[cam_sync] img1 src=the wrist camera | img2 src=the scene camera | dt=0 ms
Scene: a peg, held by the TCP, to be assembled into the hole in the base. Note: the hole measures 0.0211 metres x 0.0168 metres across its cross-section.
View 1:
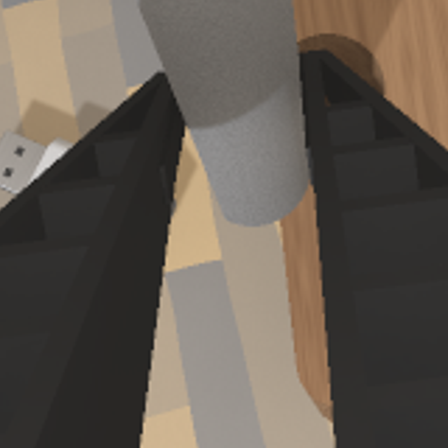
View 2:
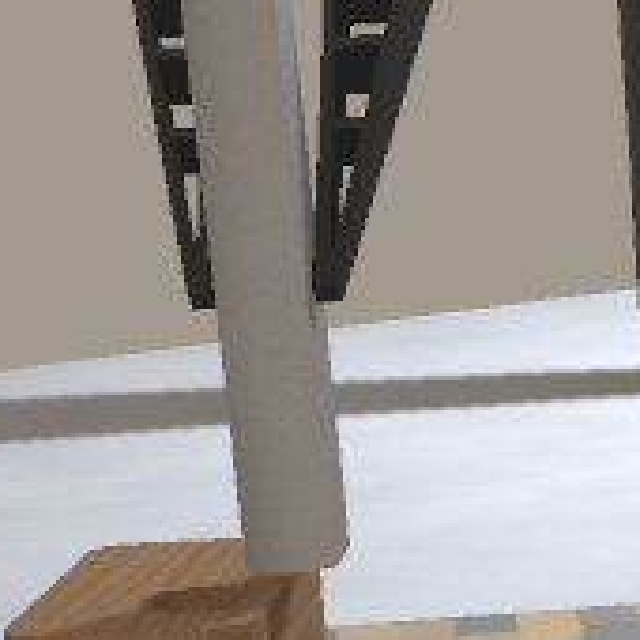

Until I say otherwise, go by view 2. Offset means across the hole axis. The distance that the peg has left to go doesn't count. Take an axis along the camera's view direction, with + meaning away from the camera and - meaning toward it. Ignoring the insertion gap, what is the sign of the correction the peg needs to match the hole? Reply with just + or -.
-
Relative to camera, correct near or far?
Near
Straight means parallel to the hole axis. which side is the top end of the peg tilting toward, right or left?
left
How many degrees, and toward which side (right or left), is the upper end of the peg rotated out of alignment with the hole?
2° to the left
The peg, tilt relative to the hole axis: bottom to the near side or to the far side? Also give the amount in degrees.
far side, 1 deg
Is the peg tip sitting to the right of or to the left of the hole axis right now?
right
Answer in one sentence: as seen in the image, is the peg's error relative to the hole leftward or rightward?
Its error is rightward.
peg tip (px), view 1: (253, 168)
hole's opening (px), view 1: (327, 87)
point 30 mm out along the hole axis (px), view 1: (319, 24)
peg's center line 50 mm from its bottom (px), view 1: (223, 58)
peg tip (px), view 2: (308, 559)
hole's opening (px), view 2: (204, 599)
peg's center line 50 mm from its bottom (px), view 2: (273, 248)
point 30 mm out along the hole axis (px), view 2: (187, 410)
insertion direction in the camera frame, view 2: [0.07, 0.97, 0.25]
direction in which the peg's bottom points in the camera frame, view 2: [0.09, 0.96, 0.27]
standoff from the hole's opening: 3.0 mm
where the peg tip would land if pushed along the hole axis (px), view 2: (309, 577)
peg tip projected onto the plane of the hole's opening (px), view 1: (255, 172)
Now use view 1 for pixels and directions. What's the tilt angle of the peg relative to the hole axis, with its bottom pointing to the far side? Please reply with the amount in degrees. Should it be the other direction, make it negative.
-1
